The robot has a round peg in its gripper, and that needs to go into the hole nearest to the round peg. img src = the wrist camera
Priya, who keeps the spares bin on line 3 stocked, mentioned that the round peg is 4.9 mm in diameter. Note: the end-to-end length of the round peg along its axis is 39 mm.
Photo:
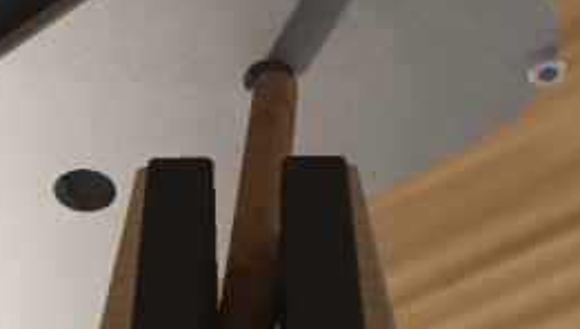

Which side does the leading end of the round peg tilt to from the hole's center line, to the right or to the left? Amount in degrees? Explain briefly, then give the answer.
Leading end at [275, 89]
30 mm back along its center line: [251, 290]
If it were straight, that would be at [284, 322]
The difference has a component of 32.0 px to the left
At about 11.67 px/mm, that's 32.0 / 11.67 = 2.7 mm
Its back end leans asin(2.7 / 30) = 5° that way, so its leading end points to the right
Answer: right, 5 degrees

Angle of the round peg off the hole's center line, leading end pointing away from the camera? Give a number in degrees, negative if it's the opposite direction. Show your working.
If it were straight, the round peg would be seen about 42° from end-on
It's seen about 35° from end-on
Its back end leans 42 - 35 = 7° nearer to the camera, so its leading end points further from the camera
Answer: 7

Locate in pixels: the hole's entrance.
[270, 79]

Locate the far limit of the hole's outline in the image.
[271, 97]

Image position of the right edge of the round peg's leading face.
[298, 89]

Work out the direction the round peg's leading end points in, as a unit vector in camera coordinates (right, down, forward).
[0.05, -0.46, 0.89]

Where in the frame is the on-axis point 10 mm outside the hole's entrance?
[272, 144]

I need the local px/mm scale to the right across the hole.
9.0

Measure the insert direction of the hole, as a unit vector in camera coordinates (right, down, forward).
[-0.04, -0.57, 0.82]

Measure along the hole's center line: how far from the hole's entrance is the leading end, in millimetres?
1.6 mm

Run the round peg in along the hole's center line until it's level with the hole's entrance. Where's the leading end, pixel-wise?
[275, 79]
